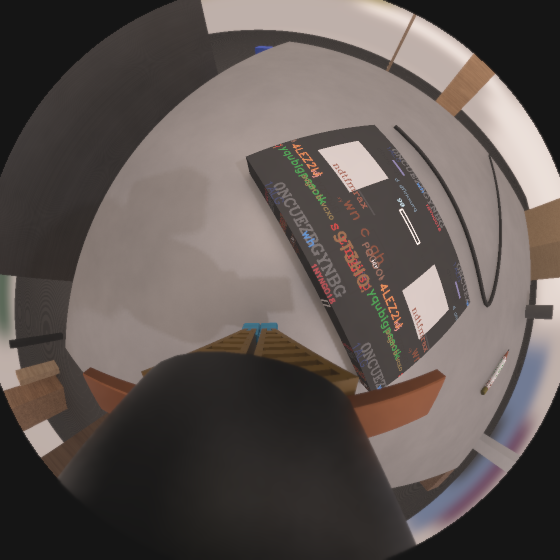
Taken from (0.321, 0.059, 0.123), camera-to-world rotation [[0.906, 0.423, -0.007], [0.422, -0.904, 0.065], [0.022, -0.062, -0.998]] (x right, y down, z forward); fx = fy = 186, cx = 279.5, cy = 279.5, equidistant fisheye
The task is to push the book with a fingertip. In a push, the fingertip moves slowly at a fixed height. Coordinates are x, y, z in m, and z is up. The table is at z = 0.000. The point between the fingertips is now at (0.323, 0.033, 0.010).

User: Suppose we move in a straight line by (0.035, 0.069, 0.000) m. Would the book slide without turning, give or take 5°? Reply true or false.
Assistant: true

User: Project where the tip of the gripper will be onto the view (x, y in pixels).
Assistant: (355, 254)

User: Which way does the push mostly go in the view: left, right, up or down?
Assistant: right

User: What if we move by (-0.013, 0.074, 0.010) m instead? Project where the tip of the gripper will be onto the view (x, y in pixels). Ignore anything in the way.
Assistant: (292, 209)

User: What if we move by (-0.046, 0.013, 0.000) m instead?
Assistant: (205, 278)
